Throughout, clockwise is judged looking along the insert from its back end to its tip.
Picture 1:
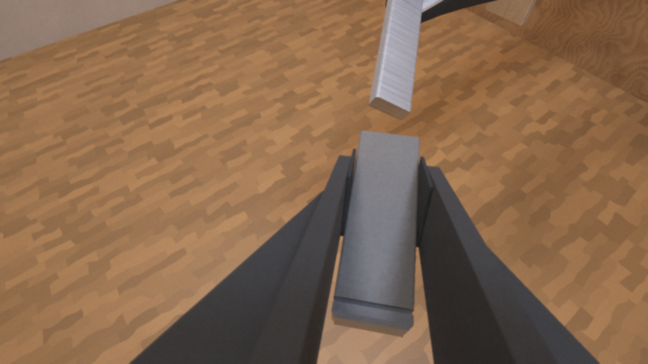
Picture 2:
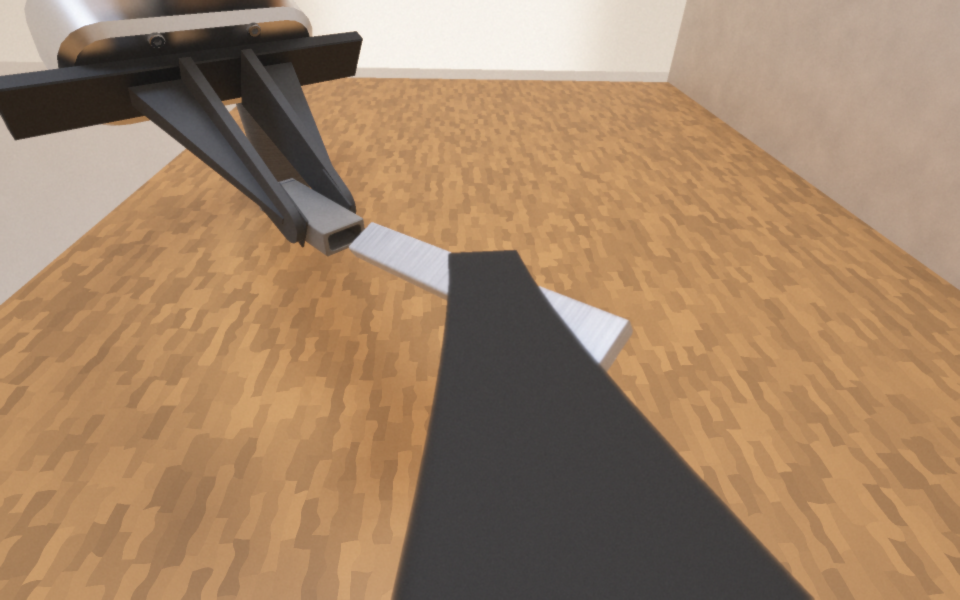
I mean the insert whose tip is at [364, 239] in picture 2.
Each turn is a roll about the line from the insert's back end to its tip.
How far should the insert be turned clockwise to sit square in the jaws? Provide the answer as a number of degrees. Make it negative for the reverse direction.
26.9
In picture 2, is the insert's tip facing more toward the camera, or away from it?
away
